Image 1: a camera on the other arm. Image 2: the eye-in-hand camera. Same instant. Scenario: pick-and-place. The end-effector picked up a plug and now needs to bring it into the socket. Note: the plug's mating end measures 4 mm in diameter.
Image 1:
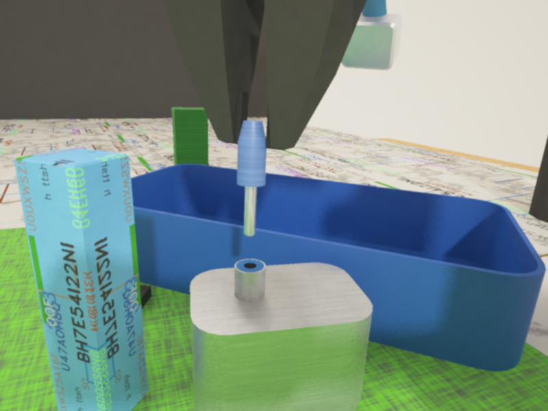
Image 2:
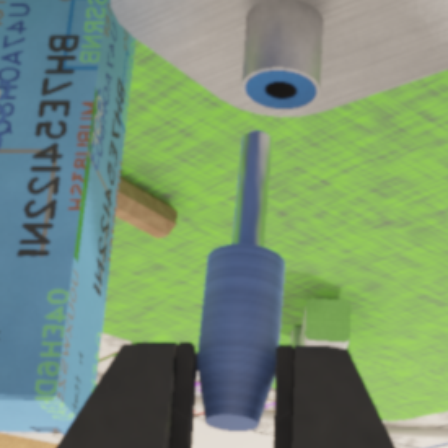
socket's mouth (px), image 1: [250, 265]
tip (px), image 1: [249, 235]
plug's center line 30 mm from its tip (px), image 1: [252, 147]
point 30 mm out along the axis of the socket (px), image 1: [251, 180]
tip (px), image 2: [257, 136]
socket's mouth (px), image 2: [280, 90]
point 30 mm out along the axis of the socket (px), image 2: [268, 297]
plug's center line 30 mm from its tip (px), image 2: [238, 353]
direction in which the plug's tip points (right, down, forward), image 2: [0.06, -0.91, 0.41]
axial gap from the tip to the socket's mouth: 9.5 mm
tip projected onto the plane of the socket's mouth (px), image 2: [261, 73]
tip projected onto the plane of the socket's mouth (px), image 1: [249, 259]

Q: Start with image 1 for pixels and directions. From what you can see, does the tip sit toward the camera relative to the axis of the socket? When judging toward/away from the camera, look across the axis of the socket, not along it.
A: no

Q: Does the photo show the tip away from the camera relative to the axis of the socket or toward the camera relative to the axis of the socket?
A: away

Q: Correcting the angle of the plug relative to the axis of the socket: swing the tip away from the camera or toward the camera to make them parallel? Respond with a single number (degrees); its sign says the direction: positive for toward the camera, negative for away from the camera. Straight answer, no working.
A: -3

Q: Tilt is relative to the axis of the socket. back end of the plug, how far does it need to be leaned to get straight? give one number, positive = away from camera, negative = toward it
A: -3°

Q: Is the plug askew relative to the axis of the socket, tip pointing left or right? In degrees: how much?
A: left, 1 deg

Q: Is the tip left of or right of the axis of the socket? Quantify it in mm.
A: left, 0.4 mm

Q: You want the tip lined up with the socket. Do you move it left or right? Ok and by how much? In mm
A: right, 0.4 mm

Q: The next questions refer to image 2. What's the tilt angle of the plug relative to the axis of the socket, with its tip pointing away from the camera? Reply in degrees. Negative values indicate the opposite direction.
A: 3

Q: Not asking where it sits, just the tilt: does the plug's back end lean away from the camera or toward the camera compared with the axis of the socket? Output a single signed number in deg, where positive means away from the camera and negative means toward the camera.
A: -3
